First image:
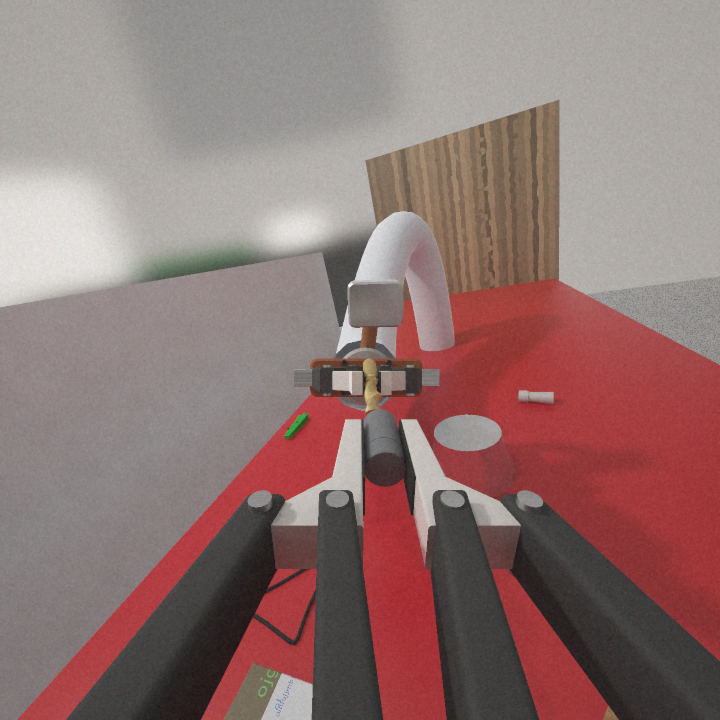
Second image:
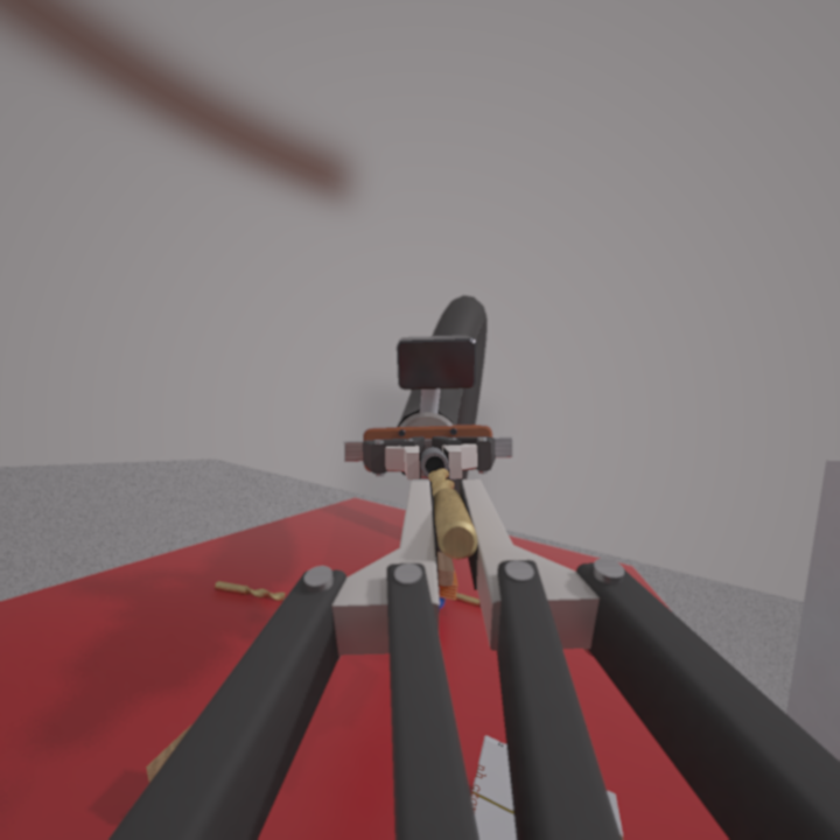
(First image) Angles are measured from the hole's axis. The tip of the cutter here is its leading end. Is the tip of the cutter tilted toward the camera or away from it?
toward
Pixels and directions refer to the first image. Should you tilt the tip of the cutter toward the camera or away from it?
away
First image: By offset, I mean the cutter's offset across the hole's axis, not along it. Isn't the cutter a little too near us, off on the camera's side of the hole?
No
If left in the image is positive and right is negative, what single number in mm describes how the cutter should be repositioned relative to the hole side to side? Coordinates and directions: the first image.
-1.1 mm
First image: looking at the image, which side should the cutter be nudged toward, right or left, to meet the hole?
right
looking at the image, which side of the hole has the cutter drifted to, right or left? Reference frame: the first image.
left
